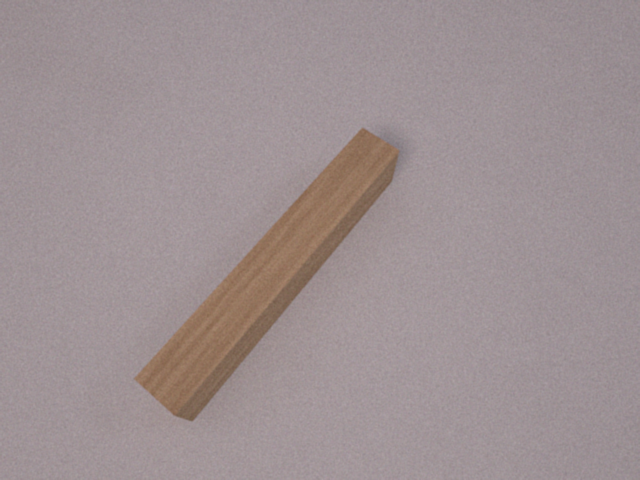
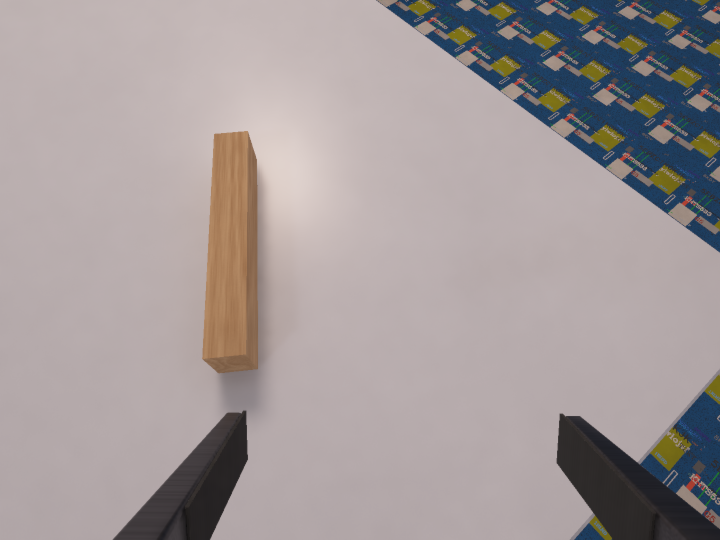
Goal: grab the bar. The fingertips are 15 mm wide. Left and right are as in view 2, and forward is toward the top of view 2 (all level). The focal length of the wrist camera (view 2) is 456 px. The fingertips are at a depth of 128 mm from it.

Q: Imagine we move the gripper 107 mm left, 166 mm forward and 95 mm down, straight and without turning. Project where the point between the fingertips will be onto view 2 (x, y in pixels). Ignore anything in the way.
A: [212, 179]

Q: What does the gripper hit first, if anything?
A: Nothing

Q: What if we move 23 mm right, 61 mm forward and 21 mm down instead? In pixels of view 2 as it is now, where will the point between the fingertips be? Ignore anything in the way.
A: [451, 274]

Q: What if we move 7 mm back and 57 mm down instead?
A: [392, 476]

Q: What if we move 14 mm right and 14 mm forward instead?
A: [446, 387]

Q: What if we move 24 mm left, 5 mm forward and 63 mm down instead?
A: [332, 442]

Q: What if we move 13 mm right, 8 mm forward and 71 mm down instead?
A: [420, 438]

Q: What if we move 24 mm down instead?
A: [395, 446]

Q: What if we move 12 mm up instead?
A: [405, 431]
